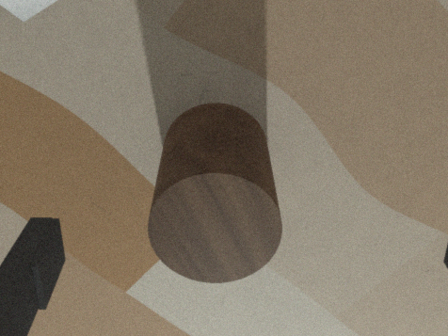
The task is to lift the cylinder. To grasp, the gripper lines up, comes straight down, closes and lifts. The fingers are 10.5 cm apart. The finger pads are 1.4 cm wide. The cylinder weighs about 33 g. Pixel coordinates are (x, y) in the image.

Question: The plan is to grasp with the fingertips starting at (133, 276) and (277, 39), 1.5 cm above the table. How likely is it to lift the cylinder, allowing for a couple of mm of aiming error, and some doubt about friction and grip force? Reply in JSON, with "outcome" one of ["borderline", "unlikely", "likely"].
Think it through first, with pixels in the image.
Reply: Way in: clear.
The fingers overlap it by 3.3 cm from their tips.
Width at the pads: 3.7 cm
Once gripped, the pads press on it head-on.
Weight: about 33 g
Center of mass: (215, 185), 0.6 cm horizontally from the middle of where it's gripped
The pads can hold that.
Answer: {"outcome": "likely"}
